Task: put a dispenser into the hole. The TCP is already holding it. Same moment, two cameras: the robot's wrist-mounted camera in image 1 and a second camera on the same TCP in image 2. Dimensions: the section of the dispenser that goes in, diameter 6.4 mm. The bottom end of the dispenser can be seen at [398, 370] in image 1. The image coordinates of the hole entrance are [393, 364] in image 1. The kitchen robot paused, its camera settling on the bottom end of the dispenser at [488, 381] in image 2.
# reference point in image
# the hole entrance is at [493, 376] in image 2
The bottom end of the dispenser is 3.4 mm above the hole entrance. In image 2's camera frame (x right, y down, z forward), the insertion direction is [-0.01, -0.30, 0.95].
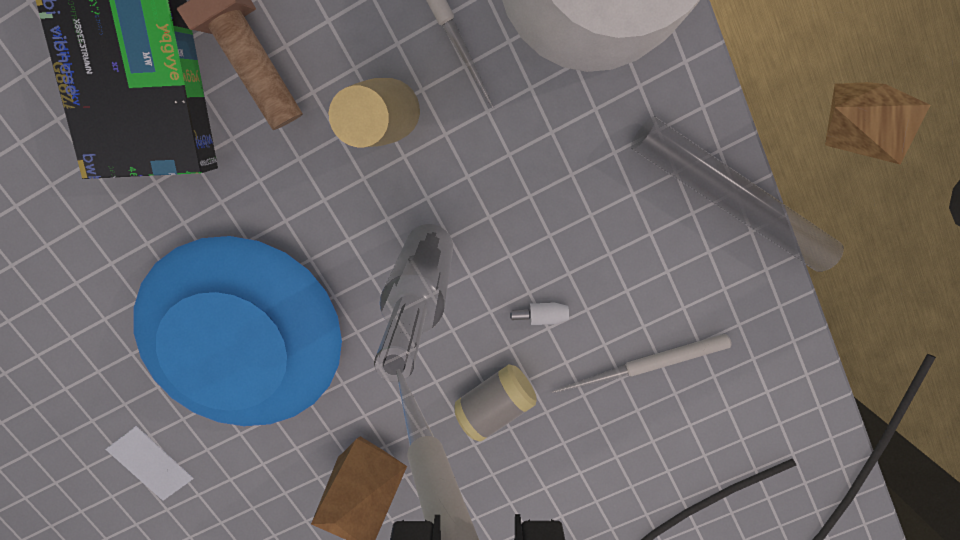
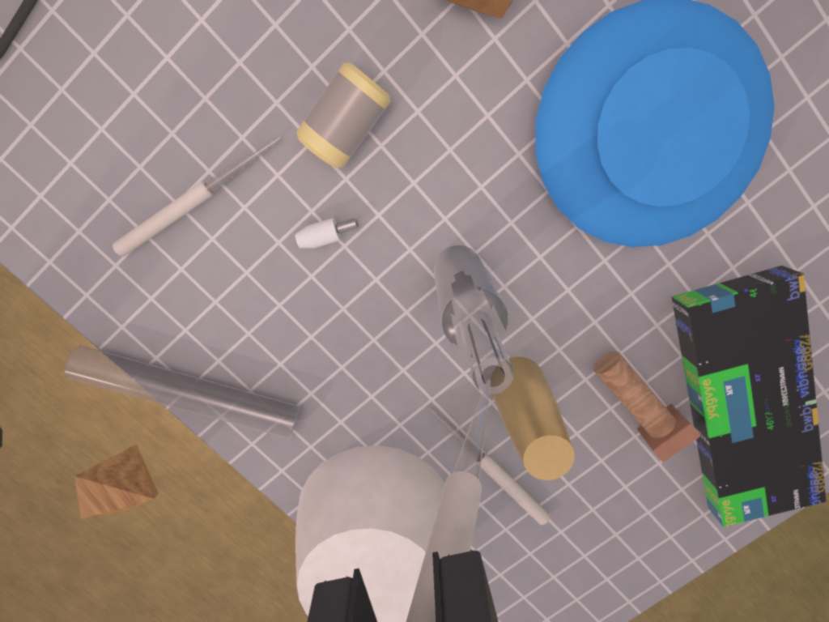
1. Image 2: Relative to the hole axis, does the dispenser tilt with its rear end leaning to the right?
no

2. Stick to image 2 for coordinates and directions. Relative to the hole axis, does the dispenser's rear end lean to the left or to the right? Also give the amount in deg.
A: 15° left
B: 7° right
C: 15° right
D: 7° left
A

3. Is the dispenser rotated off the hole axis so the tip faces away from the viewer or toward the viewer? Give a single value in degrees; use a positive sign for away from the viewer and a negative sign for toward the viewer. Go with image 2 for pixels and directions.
-2

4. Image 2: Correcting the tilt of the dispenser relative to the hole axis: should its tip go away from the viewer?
yes
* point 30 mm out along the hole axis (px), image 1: [377, 418]
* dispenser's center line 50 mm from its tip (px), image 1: [428, 463]
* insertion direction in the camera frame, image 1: [-0.01, -0.30, 0.95]
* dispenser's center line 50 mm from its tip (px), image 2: [460, 500]
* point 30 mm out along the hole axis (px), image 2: [509, 425]
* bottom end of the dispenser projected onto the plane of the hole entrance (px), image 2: [487, 376]
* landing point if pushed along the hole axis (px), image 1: [399, 365]

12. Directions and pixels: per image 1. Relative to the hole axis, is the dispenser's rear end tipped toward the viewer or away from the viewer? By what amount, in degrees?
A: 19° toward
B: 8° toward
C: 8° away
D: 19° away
B

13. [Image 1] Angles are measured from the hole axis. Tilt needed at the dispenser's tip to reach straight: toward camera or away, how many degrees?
Toward, 8°
